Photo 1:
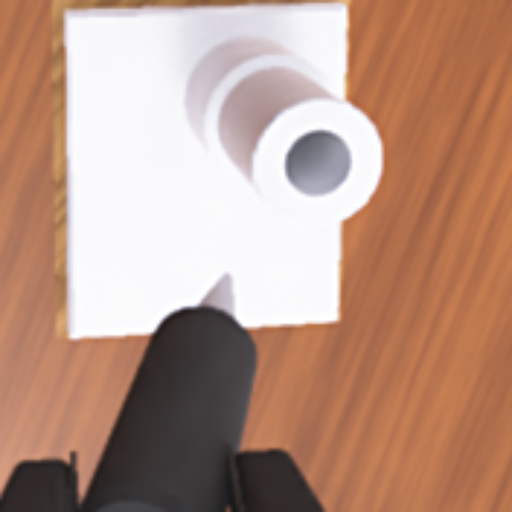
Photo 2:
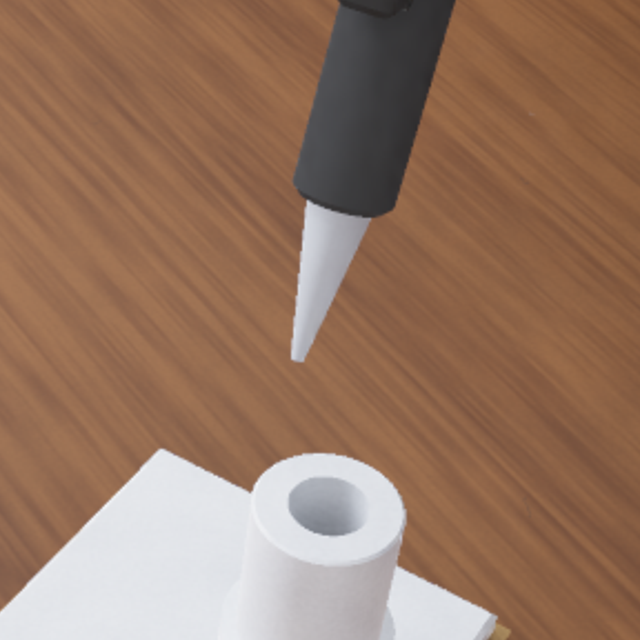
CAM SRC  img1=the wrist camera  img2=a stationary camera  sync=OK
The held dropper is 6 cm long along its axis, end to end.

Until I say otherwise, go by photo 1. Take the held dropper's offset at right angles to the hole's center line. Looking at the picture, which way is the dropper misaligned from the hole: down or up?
Down
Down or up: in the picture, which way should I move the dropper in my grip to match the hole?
up
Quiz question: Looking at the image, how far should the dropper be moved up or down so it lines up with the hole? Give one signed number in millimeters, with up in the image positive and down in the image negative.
+13.9 mm
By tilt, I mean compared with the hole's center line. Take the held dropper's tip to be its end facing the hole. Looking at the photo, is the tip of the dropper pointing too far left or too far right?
It's pointing too far right.
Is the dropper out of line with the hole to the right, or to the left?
left
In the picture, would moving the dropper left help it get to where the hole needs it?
No
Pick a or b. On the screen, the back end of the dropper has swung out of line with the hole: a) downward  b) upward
a
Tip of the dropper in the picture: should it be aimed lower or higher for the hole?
lower
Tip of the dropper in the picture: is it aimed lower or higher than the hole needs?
higher
